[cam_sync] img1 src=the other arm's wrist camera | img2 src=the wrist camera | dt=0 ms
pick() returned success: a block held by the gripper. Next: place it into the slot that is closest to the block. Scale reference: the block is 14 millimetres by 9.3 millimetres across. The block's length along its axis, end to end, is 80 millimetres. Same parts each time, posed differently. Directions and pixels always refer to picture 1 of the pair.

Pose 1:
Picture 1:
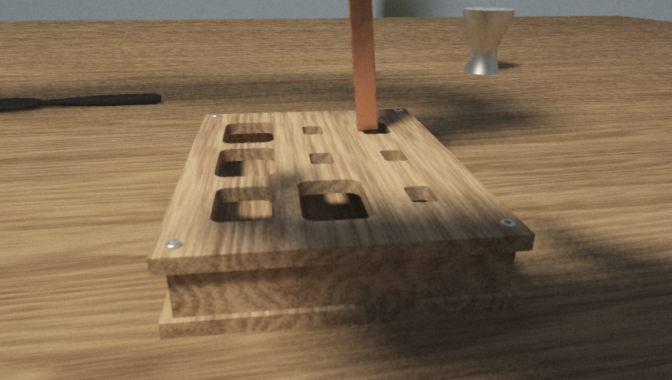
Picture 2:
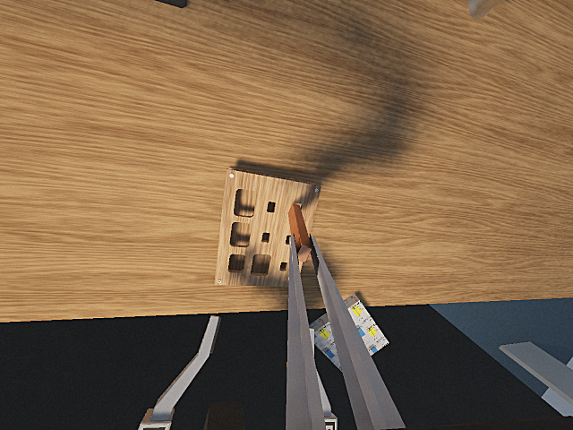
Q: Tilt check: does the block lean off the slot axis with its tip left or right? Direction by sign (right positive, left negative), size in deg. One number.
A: 5

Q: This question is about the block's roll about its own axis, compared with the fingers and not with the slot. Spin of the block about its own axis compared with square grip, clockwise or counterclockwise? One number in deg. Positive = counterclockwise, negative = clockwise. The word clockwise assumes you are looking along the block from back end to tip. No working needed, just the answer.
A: -20

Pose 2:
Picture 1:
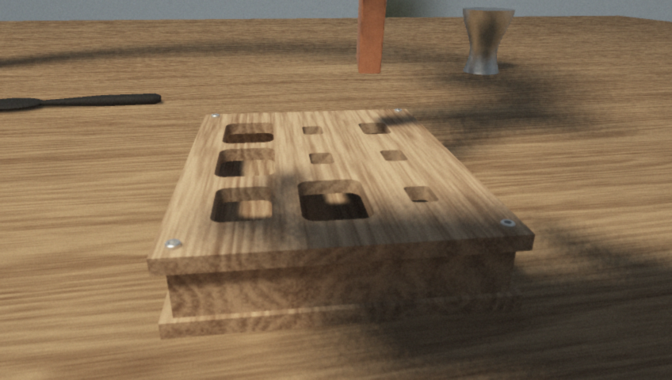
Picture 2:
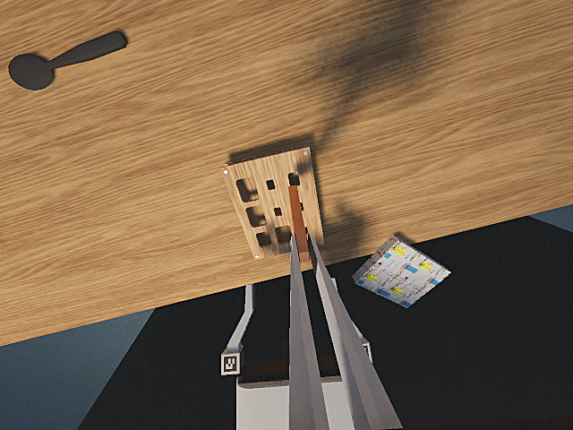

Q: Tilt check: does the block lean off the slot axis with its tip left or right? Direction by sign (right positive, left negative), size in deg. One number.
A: -2

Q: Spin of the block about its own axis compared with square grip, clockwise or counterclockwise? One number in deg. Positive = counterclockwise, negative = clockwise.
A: 8
